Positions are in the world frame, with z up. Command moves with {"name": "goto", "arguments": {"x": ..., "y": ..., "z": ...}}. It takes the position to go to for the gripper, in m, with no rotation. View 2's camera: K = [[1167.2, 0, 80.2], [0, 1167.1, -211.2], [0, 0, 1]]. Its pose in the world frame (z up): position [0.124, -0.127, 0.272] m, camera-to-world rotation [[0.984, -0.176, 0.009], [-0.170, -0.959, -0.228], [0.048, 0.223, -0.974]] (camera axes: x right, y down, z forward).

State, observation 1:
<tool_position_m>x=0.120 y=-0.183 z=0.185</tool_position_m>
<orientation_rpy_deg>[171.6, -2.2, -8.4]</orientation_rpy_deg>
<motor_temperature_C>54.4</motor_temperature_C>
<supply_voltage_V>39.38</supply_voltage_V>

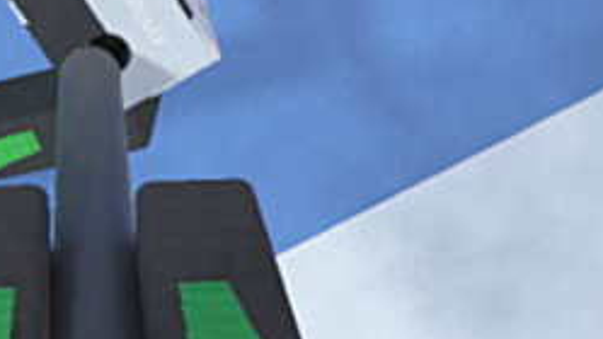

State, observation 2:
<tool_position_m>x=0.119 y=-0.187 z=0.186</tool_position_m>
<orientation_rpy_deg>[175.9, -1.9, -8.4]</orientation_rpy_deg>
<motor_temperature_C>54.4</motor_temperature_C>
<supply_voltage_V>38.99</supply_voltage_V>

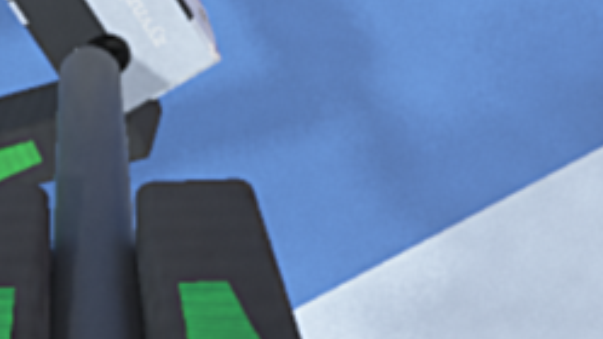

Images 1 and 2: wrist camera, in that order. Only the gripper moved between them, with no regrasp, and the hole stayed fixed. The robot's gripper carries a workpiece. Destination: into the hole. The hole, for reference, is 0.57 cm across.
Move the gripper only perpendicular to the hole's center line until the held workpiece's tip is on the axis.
{"name": "goto", "arguments": {"x": 0.121, "y": -0.187, "z": 0.186}}

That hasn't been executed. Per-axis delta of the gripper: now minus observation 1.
x=-0.001 y=-0.004 z=0.001
